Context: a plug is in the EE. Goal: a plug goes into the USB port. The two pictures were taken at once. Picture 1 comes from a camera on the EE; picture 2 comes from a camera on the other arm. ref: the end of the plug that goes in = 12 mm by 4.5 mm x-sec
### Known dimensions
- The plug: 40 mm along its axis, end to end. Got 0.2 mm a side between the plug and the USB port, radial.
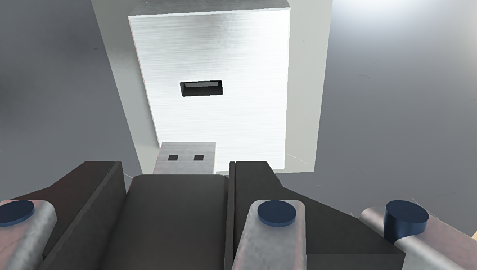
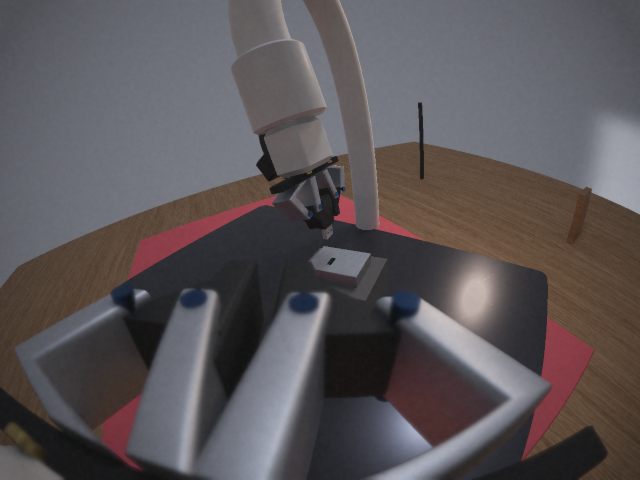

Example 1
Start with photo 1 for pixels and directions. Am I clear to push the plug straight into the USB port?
Not yet. Twist the plug 3 degrees counterclockwise, as seen from its rear end. Then push it straight in.

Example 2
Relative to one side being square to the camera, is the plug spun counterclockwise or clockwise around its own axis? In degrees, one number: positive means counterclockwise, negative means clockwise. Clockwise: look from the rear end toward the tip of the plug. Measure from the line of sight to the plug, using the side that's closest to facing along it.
13

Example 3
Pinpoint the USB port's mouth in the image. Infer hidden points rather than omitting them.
(201, 88)

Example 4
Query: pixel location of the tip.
(190, 149)

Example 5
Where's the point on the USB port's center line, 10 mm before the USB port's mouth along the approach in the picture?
(198, 106)

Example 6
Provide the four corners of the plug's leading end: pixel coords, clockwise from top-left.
(162, 141), (216, 141), (217, 156), (164, 156)

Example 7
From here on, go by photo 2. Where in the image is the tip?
(328, 236)

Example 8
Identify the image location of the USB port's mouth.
(331, 261)

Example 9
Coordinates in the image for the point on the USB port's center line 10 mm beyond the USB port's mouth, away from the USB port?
(330, 253)

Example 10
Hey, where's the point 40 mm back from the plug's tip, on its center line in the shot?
(323, 197)

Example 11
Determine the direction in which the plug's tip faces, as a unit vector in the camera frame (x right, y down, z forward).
[0.12, 0.86, 0.49]

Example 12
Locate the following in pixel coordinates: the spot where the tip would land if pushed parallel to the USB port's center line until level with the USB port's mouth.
(331, 261)

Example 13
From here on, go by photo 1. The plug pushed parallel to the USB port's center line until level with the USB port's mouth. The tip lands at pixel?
(201, 88)
